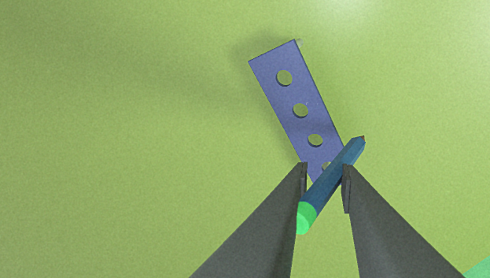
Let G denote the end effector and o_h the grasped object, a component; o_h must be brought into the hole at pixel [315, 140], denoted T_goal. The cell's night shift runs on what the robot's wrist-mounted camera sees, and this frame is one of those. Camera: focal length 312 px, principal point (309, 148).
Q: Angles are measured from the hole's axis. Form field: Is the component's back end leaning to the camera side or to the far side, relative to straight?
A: The back end leans 2° to the camera side.
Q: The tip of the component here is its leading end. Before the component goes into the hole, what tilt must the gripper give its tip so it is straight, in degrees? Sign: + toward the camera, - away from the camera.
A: +2°
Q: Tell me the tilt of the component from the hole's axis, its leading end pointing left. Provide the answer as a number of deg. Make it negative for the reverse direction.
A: -15
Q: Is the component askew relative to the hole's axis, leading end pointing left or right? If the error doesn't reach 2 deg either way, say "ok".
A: Right
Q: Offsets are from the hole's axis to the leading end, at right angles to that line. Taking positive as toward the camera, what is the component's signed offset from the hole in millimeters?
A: +14 mm
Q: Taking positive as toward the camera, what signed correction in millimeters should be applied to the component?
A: -14 mm
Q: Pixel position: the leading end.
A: (363, 136)
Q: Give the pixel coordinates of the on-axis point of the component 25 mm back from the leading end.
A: (351, 152)
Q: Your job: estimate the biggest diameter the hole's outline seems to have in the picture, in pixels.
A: 16
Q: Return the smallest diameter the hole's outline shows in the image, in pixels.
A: 14
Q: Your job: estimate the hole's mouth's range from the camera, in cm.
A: 20.8 cm
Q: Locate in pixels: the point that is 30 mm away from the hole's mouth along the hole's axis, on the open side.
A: (307, 164)
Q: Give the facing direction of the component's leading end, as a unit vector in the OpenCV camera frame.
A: [0.41, -0.38, 0.83]
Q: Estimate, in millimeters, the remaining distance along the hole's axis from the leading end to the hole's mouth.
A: 8 mm
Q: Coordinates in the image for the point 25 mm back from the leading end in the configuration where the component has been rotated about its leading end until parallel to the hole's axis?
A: (362, 156)
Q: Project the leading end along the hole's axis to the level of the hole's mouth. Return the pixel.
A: (363, 130)
